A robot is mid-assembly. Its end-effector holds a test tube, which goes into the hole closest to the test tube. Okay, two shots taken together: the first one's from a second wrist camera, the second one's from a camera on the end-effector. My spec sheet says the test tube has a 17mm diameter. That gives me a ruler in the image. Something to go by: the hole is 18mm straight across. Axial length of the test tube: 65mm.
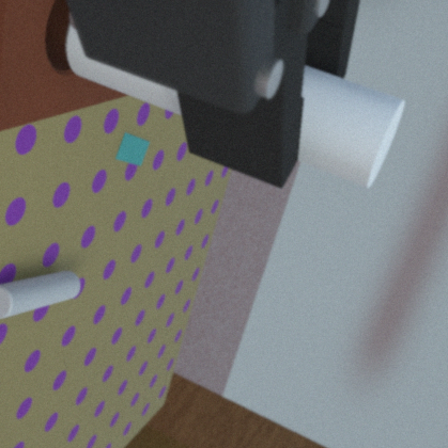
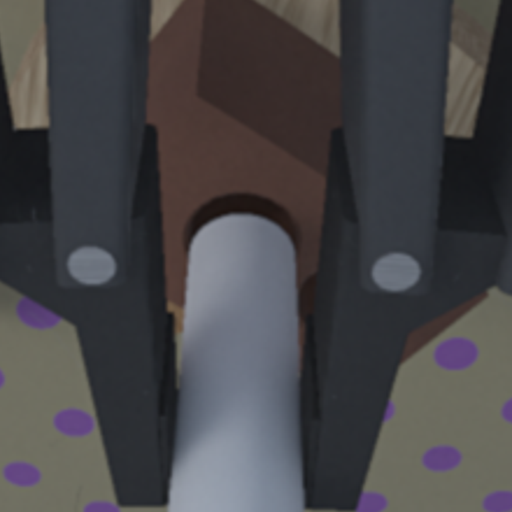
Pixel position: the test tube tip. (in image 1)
(88, 34)

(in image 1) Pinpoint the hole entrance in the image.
(75, 28)

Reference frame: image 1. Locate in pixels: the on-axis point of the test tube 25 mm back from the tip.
(193, 73)

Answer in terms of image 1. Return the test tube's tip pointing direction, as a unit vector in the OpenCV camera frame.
[-0.89, -0.39, 0.24]

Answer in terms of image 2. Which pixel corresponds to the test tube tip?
(242, 253)

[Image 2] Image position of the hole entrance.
(242, 240)

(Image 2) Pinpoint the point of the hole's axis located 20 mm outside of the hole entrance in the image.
(241, 316)

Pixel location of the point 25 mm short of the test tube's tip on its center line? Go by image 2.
(240, 354)

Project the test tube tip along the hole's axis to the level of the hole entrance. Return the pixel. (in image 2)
(242, 242)

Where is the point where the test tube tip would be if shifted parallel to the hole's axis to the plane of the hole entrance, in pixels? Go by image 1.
(76, 30)

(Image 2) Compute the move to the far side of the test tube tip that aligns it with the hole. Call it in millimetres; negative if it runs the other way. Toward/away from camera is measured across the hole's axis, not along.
0
